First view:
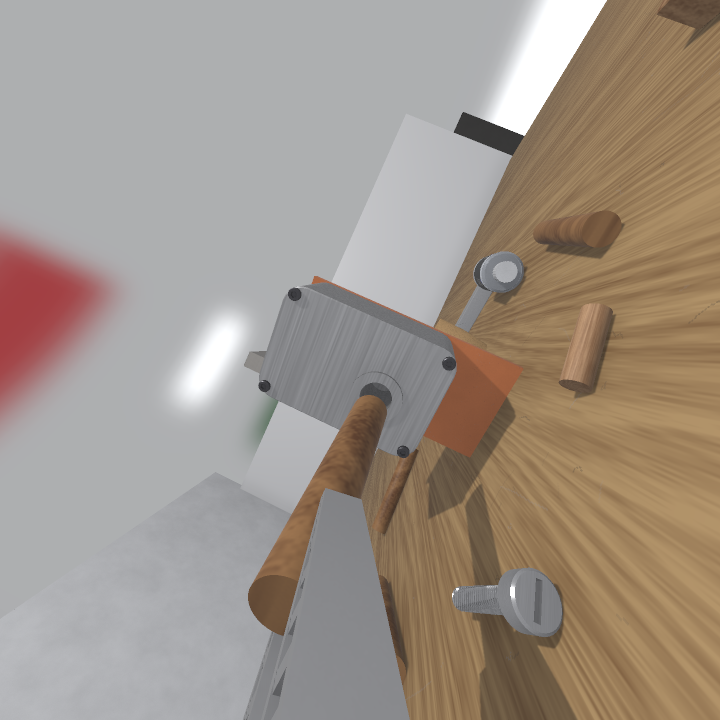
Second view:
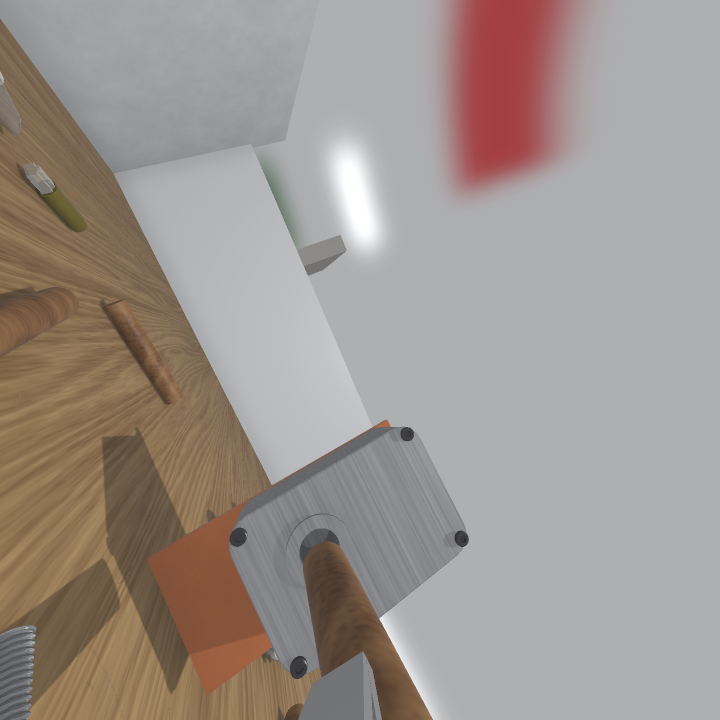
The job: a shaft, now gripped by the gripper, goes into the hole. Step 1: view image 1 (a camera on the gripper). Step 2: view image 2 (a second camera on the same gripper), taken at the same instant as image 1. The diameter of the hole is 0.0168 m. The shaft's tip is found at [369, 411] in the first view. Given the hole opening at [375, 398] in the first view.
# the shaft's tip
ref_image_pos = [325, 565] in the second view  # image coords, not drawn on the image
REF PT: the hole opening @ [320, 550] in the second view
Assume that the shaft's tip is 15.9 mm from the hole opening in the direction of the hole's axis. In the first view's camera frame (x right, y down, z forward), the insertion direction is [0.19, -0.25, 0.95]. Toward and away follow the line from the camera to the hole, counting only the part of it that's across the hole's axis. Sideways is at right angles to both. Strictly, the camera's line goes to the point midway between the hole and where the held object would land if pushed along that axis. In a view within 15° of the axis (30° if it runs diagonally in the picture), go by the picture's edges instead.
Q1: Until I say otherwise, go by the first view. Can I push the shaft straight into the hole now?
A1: Yes. It's lined up and straight, so push it straight in.
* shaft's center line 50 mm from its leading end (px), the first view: [341, 476]
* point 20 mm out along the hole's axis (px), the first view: [368, 415]
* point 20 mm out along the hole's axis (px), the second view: [326, 569]
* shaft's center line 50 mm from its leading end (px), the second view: [354, 650]
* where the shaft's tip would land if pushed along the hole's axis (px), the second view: [319, 550]
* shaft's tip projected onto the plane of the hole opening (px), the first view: [375, 397]

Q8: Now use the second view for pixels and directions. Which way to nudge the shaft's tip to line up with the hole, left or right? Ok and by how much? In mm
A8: 0.0 mm
